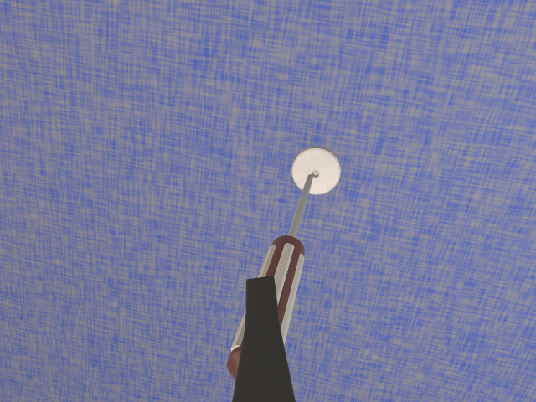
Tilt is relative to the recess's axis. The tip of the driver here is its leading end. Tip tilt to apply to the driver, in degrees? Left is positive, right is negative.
+2°

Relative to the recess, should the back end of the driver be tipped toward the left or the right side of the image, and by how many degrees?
Toward the right side, 2 degrees

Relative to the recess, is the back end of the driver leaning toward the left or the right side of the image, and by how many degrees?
Toward the left side, 2 degrees

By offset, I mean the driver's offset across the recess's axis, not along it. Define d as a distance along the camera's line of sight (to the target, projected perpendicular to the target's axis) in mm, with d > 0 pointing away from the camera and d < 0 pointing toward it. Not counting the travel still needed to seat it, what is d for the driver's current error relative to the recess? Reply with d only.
1.9

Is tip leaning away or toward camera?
toward

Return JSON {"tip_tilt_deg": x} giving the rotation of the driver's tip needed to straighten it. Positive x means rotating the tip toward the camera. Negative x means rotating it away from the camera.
{"tip_tilt_deg": -5}

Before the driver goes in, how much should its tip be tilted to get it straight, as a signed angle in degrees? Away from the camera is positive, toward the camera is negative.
+5°

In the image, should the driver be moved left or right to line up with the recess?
Right

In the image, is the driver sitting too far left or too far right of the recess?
Left

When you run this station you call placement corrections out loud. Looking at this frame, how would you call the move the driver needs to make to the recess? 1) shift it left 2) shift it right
2
